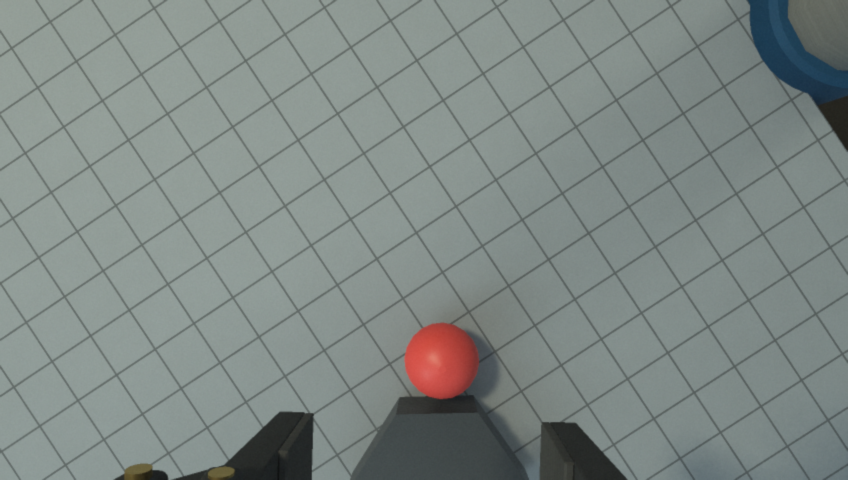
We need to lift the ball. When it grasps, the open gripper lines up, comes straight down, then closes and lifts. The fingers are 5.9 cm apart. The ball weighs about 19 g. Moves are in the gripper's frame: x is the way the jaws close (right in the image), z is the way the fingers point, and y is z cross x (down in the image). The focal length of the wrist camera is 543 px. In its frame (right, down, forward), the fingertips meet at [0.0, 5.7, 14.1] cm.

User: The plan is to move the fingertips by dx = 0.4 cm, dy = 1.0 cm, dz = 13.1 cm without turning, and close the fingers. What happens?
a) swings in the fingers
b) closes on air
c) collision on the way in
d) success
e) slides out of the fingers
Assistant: e
